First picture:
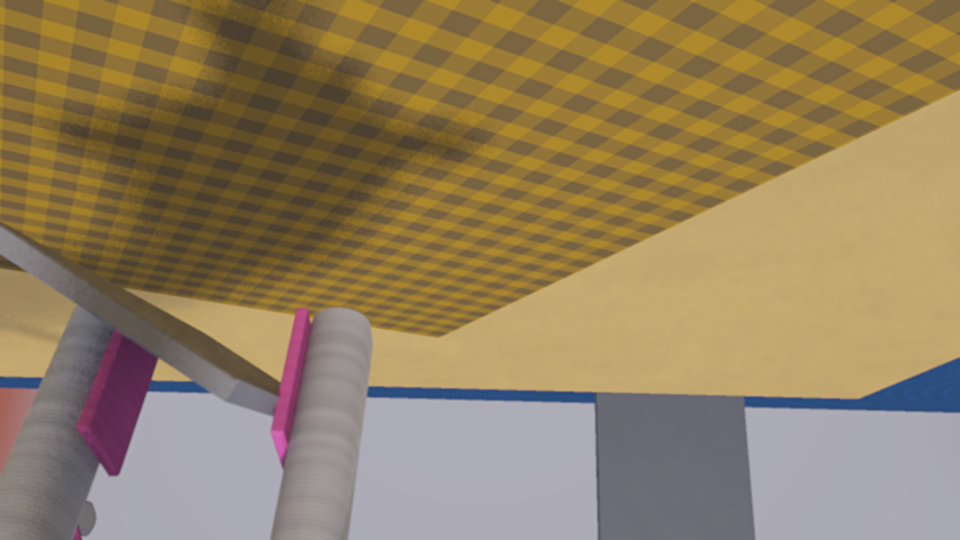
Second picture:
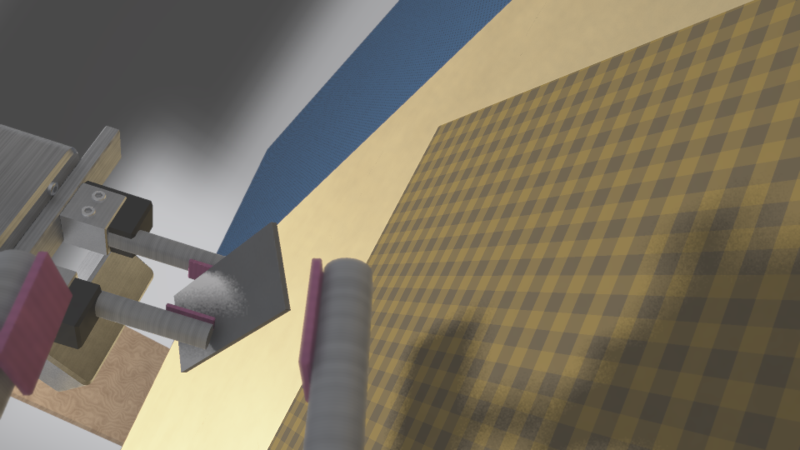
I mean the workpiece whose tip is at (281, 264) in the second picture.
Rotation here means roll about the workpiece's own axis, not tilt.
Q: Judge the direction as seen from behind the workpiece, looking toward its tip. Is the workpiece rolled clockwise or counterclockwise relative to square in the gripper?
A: Clockwise
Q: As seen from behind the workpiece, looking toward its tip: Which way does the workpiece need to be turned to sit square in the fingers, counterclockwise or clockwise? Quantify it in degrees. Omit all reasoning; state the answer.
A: Counterclockwise, 31°
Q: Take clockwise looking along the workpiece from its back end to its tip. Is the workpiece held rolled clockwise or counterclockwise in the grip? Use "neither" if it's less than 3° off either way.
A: Clockwise
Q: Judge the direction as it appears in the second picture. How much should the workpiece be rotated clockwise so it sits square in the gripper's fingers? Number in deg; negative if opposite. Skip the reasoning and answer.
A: 31
